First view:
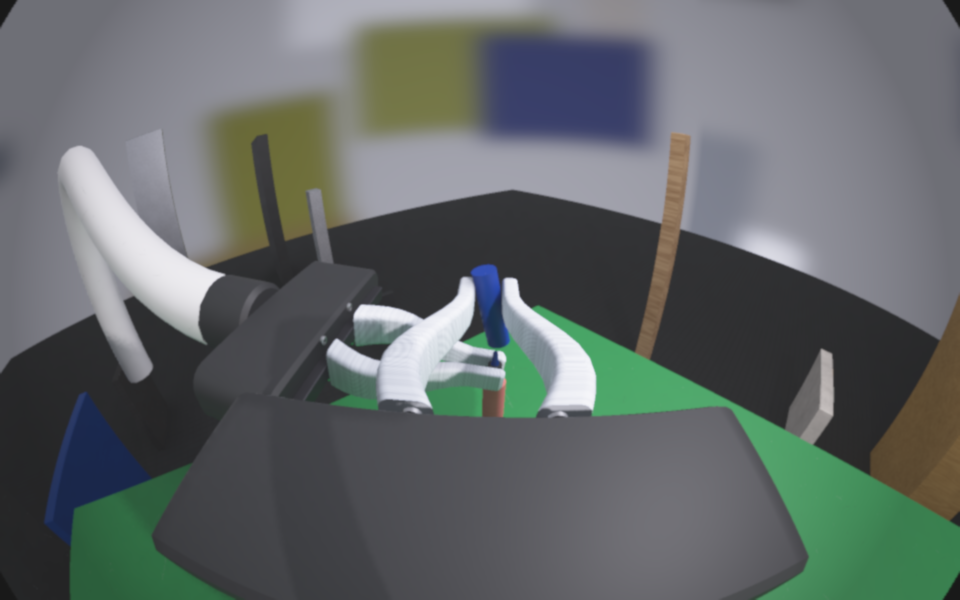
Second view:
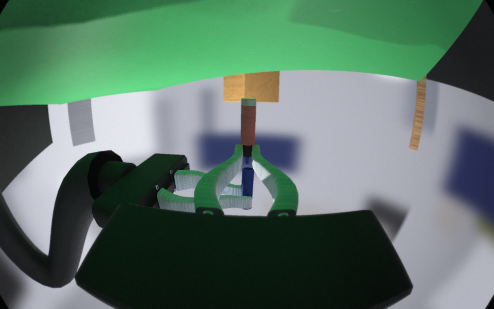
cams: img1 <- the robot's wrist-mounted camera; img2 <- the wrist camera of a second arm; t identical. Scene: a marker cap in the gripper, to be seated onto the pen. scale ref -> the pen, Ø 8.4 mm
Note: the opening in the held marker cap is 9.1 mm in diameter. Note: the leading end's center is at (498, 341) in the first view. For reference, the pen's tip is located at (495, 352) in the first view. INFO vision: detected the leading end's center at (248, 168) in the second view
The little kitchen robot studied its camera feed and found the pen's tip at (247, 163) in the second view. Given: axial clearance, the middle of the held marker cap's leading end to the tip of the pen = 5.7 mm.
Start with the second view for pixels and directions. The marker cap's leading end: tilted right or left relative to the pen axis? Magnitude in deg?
right, 2°
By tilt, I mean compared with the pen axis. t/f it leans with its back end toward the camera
true
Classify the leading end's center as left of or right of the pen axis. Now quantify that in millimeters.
right, 1 mm
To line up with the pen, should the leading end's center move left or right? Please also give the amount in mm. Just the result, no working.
left, 1 mm
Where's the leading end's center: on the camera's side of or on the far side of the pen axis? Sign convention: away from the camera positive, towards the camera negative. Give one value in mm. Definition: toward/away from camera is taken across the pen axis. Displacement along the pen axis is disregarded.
1
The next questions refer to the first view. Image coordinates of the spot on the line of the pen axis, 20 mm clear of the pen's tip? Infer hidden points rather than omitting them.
(497, 319)
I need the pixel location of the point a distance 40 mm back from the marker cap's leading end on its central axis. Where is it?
(483, 270)
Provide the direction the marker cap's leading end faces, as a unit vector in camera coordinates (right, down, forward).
[0.20, 0.86, 0.48]
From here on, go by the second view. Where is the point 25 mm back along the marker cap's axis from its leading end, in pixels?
(246, 193)
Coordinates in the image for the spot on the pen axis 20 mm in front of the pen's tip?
(246, 182)
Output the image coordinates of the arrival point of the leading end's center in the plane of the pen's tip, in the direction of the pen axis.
(248, 163)
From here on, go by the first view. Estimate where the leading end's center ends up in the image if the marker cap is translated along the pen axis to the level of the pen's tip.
(498, 350)
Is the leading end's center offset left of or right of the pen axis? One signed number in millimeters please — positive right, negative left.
1
